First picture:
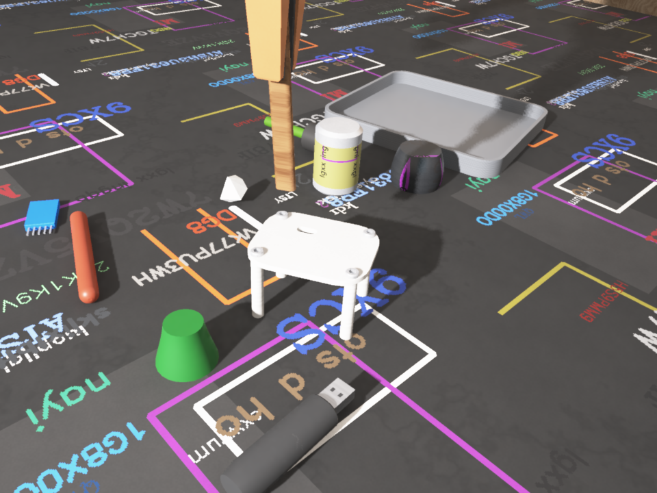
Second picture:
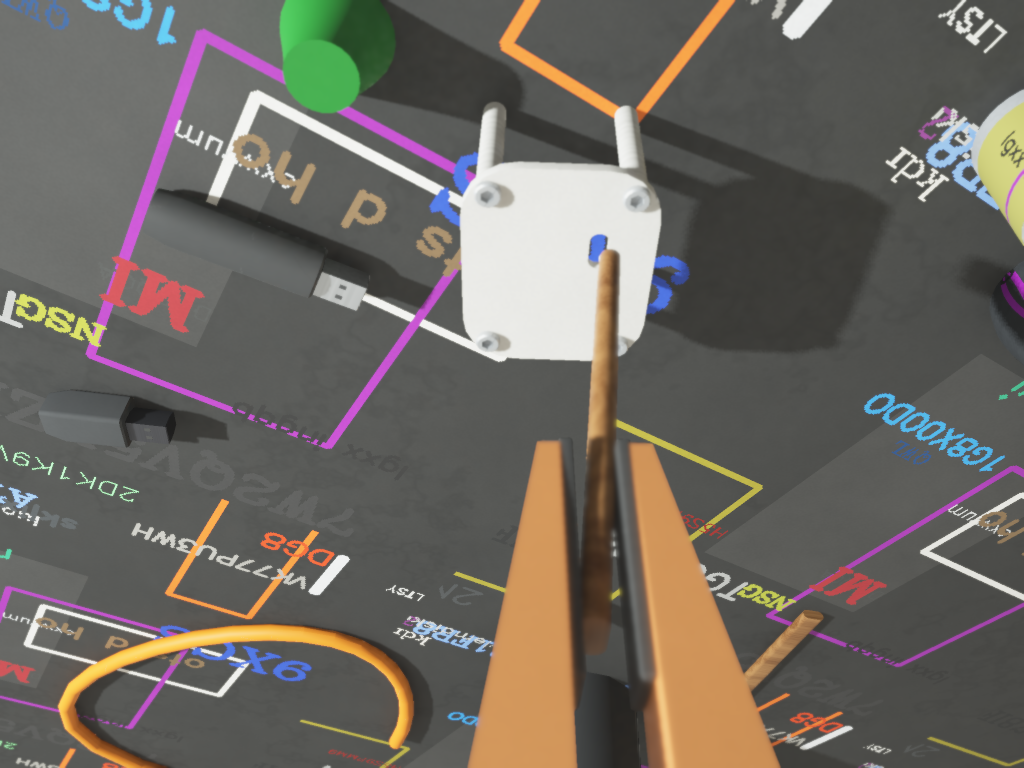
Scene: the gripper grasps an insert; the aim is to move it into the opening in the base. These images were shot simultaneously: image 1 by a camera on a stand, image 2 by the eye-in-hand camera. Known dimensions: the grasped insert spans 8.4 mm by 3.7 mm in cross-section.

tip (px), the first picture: (285, 187)
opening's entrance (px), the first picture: (306, 230)
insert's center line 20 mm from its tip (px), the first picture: (283, 144)
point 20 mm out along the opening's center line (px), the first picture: (308, 188)
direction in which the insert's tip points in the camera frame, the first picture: [0.00, 0.78, 0.63]
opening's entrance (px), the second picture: (598, 251)
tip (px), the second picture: (608, 268)
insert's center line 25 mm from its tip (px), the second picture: (605, 358)
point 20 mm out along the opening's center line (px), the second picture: (602, 315)
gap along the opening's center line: 18 mm
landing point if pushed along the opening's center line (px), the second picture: (604, 211)
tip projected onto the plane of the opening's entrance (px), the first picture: (285, 225)

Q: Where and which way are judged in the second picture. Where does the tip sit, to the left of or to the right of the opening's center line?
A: right

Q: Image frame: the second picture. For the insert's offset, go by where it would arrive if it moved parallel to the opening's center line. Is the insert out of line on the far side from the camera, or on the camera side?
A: On the camera side, 10 mm.

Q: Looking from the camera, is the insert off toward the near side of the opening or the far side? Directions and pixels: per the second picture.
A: Near side

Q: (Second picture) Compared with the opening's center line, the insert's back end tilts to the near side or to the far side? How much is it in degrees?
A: near side, 3 deg

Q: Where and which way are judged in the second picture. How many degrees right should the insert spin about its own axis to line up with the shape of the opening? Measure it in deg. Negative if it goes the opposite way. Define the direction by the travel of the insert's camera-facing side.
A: -1

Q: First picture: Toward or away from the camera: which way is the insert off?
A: Away from the camera

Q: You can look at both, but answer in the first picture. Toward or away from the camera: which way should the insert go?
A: Toward the camera
